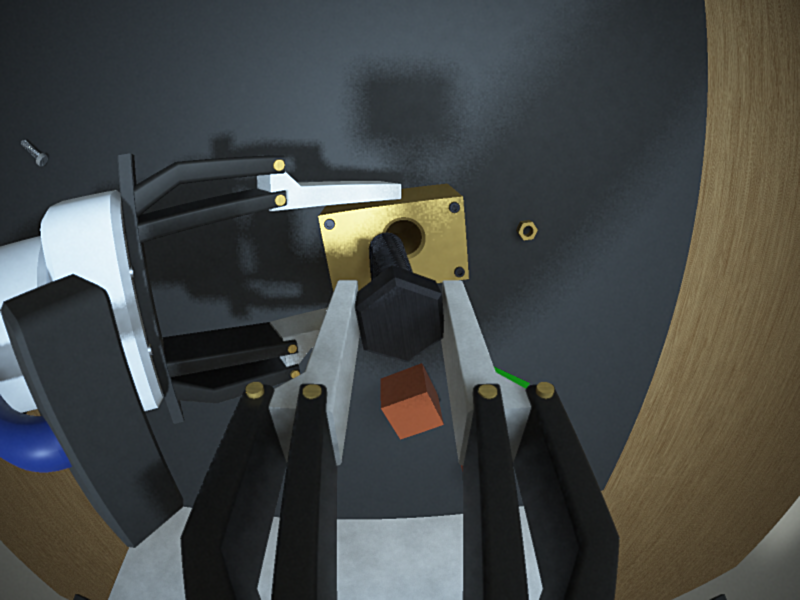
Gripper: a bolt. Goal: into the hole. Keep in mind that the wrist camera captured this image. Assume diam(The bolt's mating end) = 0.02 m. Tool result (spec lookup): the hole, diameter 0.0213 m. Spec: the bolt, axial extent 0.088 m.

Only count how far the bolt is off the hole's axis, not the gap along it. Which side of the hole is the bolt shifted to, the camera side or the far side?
The far side, 4 mm.
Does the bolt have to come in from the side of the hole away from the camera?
Yes
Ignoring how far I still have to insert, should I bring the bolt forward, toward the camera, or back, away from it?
I should bring it forward.
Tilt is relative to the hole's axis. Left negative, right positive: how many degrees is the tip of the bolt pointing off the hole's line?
-2.9°
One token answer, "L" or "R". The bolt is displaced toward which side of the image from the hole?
L
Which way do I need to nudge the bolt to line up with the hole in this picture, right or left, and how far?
Right, 10 mm
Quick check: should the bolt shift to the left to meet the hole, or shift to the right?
It should shift to the right.
